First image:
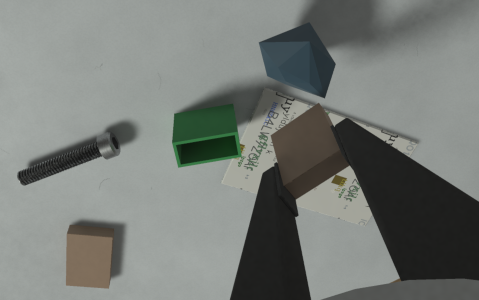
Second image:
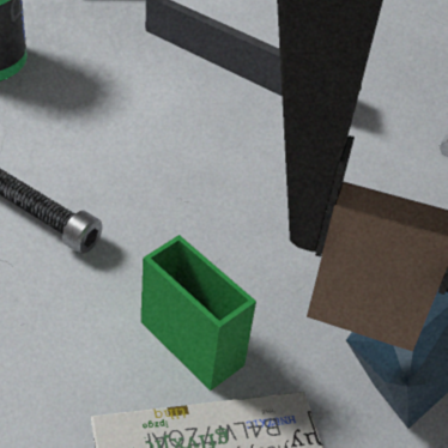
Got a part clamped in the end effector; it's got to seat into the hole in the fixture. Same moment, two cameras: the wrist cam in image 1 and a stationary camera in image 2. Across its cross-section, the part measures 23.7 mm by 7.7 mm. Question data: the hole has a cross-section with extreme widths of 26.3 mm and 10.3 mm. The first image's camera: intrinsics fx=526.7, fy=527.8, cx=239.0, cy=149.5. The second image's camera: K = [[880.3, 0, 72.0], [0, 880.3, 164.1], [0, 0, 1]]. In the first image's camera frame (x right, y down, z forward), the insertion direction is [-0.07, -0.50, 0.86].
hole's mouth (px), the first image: (207, 150)
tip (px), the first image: (299, 125)
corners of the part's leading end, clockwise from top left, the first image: (270, 135), (318, 102), (328, 115), (280, 147)
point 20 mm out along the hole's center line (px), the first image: (208, 174)
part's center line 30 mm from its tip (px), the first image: (313, 163)
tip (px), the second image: (361, 321)
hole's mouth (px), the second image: (198, 278)
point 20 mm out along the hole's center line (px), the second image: (203, 227)
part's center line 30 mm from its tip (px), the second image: (390, 234)
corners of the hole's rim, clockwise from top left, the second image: (150, 258), (178, 239), (248, 300), (219, 321)
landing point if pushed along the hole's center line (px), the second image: (350, 356)
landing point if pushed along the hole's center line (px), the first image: (293, 110)
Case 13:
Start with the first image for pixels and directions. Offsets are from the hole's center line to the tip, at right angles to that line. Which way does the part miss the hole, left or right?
right
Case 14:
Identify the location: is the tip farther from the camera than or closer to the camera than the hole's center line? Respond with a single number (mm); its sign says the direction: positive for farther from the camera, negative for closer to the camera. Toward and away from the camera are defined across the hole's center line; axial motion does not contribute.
-10.9
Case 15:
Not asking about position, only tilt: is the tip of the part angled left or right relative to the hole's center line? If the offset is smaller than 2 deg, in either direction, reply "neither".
neither
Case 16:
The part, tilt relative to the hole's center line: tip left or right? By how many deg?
0 deg
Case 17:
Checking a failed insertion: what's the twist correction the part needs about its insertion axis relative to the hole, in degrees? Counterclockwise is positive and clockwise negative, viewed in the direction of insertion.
-28°
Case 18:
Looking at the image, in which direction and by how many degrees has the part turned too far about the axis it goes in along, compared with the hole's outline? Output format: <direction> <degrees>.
counterclockwise 28
